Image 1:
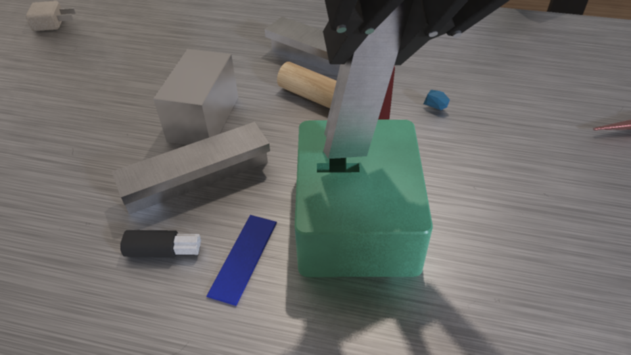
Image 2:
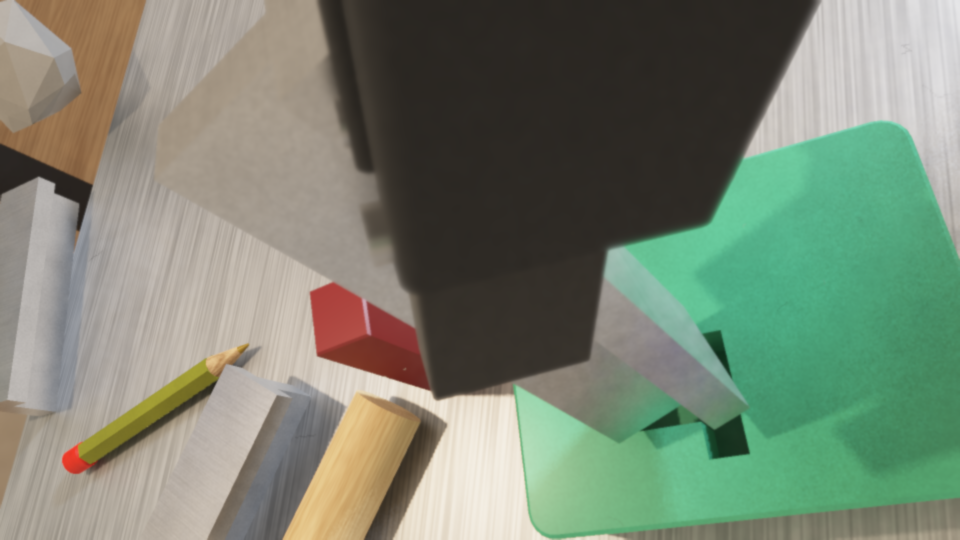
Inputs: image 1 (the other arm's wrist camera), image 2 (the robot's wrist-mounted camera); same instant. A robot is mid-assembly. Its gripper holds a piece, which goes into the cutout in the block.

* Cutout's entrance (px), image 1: (337, 157)
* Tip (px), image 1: (339, 145)
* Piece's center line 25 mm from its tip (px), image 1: (348, 111)
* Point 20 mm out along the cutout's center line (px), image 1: (338, 134)
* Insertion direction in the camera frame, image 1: [0.02, 0.68, 0.73]
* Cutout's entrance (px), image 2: (671, 400)
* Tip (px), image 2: (660, 389)
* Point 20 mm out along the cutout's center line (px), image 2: (653, 386)
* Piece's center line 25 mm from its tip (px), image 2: (604, 347)
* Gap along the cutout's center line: 10 mm
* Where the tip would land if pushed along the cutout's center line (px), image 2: (669, 396)
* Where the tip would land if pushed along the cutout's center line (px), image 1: (339, 157)
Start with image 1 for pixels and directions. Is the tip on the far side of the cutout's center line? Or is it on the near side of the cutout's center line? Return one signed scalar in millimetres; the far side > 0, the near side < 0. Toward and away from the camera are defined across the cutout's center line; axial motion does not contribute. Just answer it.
0
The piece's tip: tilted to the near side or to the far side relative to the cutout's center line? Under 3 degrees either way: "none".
Near side
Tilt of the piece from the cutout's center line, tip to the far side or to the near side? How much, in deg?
12 degrees to the near side
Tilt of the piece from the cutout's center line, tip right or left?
Left
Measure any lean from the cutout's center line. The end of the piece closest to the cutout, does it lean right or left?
It leans left.
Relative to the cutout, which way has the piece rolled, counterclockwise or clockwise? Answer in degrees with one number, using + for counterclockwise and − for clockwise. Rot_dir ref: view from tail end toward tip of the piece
20
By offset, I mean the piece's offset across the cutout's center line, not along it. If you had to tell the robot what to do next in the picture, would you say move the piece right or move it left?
I'd say move it left.
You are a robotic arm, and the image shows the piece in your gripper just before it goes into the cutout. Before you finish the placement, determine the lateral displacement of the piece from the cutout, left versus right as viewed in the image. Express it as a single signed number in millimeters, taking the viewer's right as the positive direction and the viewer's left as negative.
+1 mm
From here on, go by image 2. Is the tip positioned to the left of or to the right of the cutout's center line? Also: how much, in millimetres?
0 mm
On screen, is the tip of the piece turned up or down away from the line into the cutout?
down
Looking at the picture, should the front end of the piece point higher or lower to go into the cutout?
higher
